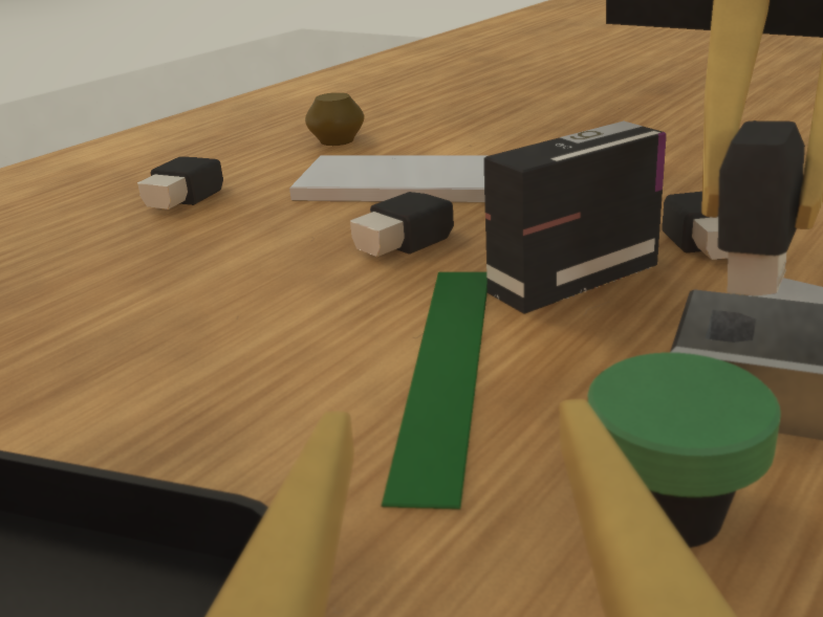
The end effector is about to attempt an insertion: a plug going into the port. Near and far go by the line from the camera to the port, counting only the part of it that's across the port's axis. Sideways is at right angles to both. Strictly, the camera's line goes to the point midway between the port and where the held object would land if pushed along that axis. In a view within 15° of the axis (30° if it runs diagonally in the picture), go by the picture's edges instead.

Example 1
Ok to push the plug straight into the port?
No. Swing the plug's top 4° right and 2° to the far side, pivoting on its leading end. Twist it 7° counterclockwise, as seen from its top. Move the plug 4.8 mm left and 2.1 mm to the far side. Then slide it straight in.
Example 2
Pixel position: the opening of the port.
(731, 326)
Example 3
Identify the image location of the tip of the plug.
(757, 280)
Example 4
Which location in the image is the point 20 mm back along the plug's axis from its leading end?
(760, 203)
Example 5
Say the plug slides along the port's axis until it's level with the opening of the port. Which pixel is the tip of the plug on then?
(751, 332)
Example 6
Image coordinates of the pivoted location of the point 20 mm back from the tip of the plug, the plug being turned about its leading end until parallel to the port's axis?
(767, 203)
